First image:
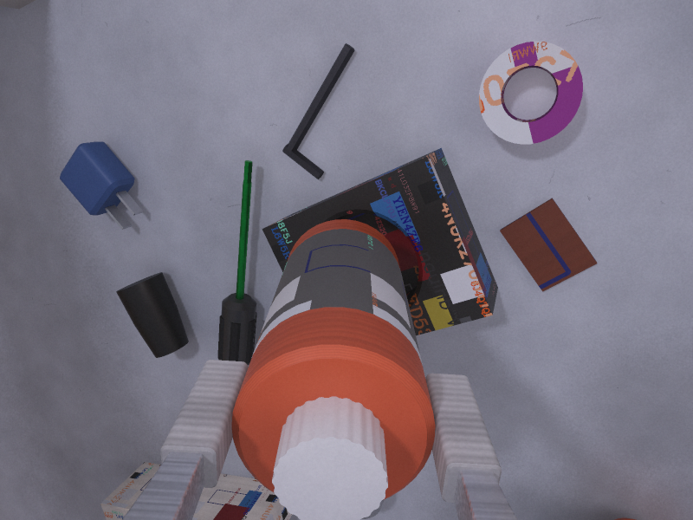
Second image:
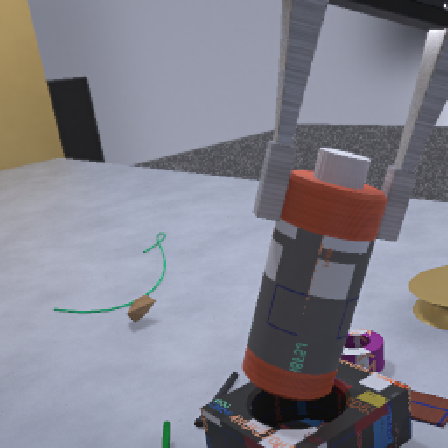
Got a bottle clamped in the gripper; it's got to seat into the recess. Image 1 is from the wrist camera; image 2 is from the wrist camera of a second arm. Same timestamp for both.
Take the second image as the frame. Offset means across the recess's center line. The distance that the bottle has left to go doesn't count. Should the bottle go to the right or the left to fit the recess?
It should go to the right.

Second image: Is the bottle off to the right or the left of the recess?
It's off to the left.

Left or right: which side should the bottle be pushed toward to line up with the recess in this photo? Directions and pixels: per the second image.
right

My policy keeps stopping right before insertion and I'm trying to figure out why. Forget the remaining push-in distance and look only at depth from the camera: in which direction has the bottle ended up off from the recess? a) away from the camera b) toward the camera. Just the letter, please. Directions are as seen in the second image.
a

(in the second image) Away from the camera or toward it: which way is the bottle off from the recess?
away

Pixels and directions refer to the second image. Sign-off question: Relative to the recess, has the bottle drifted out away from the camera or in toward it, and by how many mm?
Out away from the camera, 1.3 mm

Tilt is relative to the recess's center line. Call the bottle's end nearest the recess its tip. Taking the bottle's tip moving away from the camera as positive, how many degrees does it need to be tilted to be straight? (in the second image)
3°

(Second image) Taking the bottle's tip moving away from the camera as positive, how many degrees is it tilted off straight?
-3°

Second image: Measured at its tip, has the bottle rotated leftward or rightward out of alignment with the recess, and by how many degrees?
Leftward, 19°

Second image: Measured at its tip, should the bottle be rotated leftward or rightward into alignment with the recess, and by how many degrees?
Rightward, 19°

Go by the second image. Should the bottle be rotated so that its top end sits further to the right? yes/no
no
